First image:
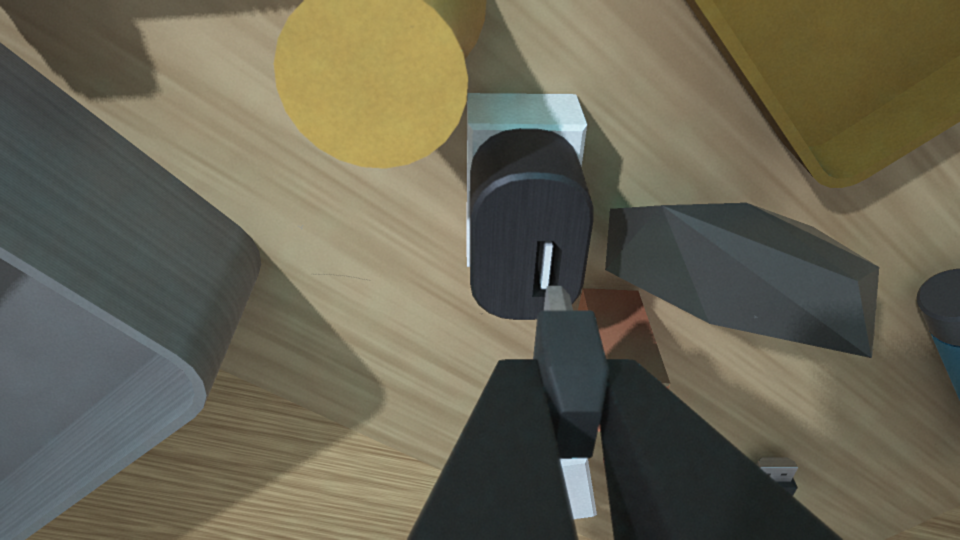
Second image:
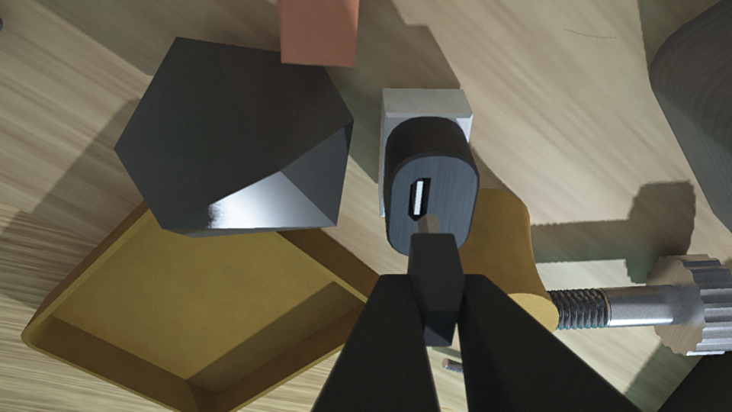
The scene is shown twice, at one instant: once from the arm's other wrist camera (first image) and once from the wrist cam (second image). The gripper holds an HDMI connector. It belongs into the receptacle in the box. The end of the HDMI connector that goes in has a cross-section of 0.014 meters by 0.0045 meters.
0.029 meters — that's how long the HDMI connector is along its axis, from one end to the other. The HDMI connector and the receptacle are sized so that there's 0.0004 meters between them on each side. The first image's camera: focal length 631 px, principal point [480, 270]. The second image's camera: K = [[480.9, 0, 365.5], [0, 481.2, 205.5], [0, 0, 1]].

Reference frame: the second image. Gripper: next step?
It's lined up and straight, so slide it straight in.
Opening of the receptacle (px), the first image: [547, 270]
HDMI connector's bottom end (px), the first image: [554, 313]
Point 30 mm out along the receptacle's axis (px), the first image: [565, 377]
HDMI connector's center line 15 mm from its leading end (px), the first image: [565, 371]
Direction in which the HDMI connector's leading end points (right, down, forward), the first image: [-0.03, -0.61, 0.79]
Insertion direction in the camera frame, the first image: [-0.02, -0.61, 0.79]
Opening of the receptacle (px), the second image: [418, 200]
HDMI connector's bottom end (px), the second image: [424, 235]
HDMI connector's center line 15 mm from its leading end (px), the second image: [431, 279]
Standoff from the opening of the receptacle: 1.41 cm
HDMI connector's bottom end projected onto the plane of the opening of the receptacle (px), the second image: [418, 201]
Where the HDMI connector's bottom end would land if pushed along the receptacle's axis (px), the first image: [547, 268]
